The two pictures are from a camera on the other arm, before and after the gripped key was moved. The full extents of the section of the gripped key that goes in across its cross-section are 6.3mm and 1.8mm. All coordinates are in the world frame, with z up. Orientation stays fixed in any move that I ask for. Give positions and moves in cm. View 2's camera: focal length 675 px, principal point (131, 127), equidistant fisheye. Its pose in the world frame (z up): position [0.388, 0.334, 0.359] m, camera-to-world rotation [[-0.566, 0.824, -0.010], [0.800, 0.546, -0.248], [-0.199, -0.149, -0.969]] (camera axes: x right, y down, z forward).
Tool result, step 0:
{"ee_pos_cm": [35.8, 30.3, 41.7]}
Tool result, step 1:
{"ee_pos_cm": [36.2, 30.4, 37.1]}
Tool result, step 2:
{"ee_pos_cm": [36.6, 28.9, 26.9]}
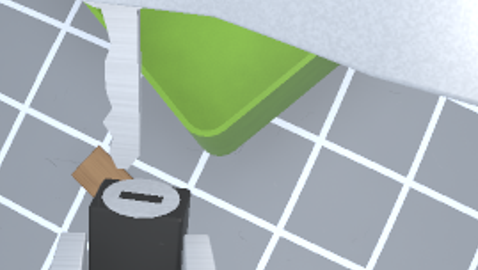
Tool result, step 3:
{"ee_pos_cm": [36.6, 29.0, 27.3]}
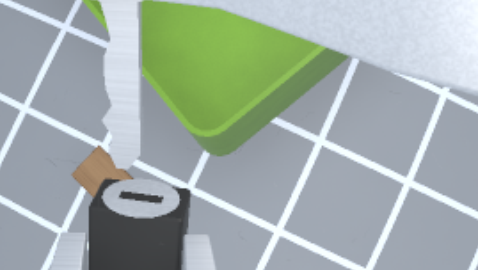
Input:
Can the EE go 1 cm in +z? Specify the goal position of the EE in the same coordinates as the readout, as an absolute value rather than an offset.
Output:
[36.6, 29.0, 28.3]

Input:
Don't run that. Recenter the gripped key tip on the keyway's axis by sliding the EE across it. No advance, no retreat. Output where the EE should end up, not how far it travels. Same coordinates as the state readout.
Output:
[36.6, 29.5, 27.7]

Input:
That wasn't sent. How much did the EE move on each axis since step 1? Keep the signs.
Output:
[0.4, -1.4, -9.8]
